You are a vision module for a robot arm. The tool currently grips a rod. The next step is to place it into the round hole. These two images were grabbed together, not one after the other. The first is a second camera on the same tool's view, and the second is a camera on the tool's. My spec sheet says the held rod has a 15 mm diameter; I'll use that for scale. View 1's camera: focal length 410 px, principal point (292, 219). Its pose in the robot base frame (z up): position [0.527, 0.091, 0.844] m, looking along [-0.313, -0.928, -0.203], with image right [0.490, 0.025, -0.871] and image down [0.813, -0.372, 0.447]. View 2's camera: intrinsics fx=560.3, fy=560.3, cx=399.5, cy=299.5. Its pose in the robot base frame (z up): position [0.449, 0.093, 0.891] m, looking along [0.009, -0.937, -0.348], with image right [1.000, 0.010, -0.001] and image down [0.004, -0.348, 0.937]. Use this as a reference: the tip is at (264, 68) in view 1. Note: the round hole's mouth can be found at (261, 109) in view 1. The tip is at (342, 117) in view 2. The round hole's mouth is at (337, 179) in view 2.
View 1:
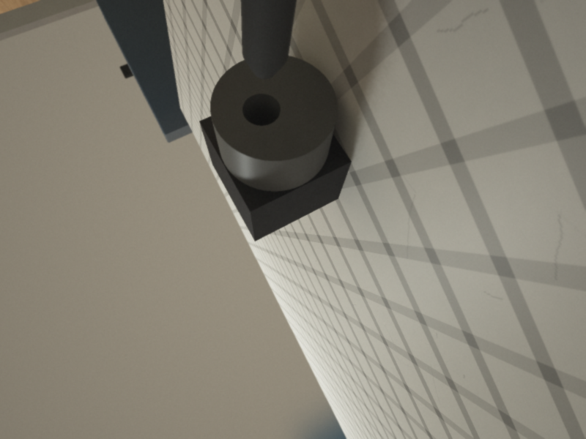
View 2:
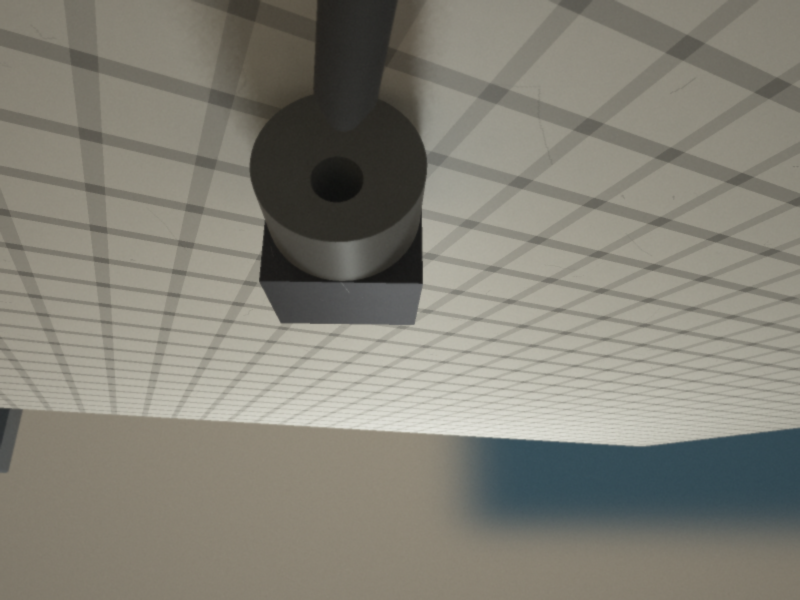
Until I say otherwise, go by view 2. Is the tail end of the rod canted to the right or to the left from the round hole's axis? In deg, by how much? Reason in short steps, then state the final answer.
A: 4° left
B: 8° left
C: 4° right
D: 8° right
Tip at (342, 117)
30 mm back along its center line: (354, 19)
If it were straight, that would be at (334, 16)
The difference has a component of 20.6 px to the right
At about 5.1 px/mm, that's 20.6 / 5.1 = 4.0 mm
Its tail end leans asin(4.0 / 30) = 8° that way, so its tip points to the left
So: D

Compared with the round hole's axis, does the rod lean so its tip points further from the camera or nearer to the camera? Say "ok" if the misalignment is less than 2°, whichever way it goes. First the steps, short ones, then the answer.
If it were straight, the rod would be seen about 39° from end-on
It's seen about 38° from end-on
Its tail end leans 39 - 38 = 1° nearer to the camera, so its tip points further from the camera
So: ok

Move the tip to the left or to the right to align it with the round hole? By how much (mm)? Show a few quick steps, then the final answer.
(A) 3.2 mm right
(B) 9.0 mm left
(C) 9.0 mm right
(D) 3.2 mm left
Tip at (342, 117), round hole at (337, 179)
Gap along the axis ≈ 27.2 mm
Pushed straight in, it lands at (347, 178)
Its miss has a component of 11.0 px to the right
Scale that way ≈ 3.44 px/mm
Offset = 11.0 / 3.44 = 3.2 mm
So: D
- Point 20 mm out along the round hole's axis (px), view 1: (259, 76)
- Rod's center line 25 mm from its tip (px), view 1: (267, 16)
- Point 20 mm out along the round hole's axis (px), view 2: (331, 136)
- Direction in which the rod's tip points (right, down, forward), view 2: [-0.17, 0.34, 0.92]
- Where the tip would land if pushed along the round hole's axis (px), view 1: (266, 114)

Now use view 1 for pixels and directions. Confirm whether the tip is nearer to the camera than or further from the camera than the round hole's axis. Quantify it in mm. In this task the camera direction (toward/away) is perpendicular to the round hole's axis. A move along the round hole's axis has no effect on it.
Nearer, 2.6 mm

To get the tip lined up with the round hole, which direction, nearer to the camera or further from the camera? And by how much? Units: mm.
Further, 2.6 mm
